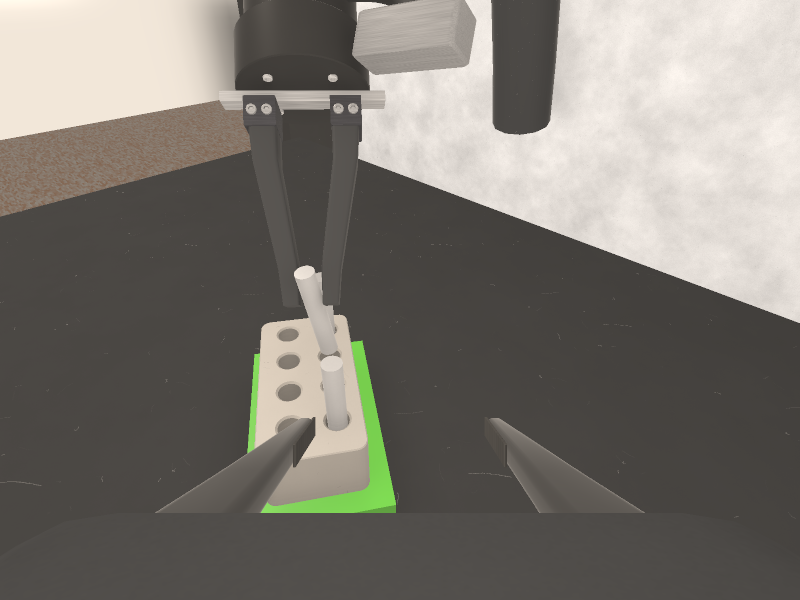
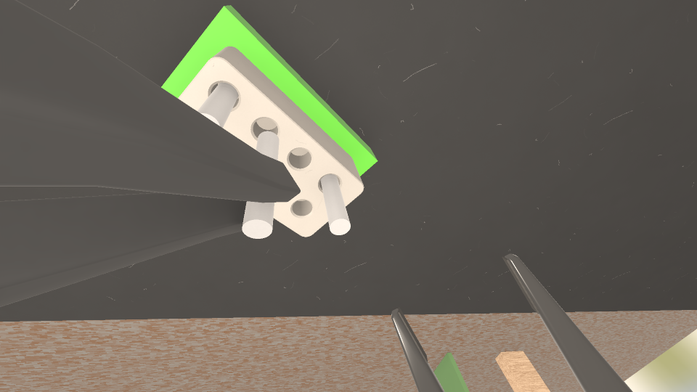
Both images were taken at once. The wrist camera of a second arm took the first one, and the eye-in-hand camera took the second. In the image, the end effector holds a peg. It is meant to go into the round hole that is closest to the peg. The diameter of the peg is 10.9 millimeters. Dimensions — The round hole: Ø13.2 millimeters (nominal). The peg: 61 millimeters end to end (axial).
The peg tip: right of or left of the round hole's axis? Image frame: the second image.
right
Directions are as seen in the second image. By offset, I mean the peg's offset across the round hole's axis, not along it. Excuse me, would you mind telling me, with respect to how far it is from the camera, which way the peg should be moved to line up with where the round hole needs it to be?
Nearer the camera
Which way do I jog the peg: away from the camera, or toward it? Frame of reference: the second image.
toward
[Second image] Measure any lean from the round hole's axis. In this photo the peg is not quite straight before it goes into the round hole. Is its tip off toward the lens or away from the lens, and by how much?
Toward the lens, 10°
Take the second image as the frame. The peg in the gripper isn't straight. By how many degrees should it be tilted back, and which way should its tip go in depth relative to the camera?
10°, tip away from the camera
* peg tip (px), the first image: (329, 347)
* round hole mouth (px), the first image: (329, 355)
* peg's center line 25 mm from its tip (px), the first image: (319, 320)
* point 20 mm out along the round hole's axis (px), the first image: (327, 331)
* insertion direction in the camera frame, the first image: [-0.02, 0.80, 0.60]
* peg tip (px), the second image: (268, 140)
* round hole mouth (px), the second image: (265, 130)
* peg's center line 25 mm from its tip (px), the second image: (264, 169)
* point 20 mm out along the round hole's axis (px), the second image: (263, 145)
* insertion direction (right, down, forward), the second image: [-0.17, -0.55, 0.82]
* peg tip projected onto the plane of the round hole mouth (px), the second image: (269, 134)
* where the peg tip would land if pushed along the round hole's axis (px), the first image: (330, 358)
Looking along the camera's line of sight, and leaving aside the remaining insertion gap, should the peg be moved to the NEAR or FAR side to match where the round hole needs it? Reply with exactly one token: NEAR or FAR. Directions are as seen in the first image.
FAR
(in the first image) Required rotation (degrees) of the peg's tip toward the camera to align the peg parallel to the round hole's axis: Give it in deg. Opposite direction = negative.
5
